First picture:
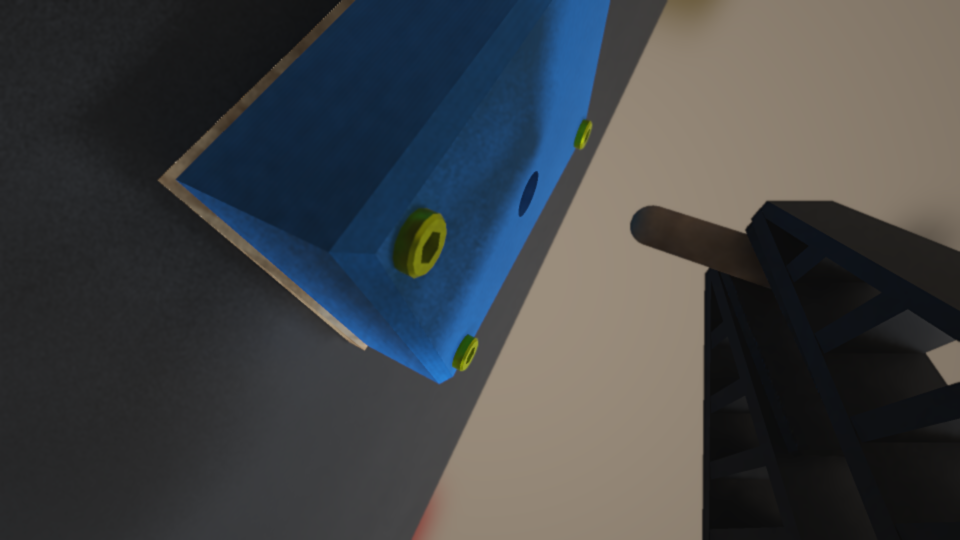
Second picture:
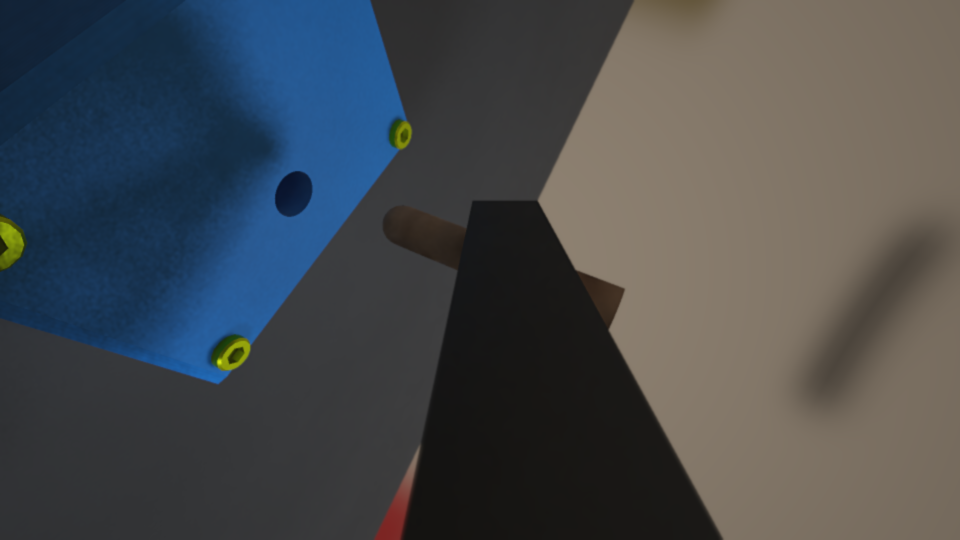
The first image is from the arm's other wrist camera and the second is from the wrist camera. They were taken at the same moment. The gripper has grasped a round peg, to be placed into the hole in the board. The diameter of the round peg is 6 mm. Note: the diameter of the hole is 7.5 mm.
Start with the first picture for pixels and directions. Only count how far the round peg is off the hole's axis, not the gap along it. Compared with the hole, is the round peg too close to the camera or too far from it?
Too far
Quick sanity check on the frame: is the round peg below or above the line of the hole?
Above
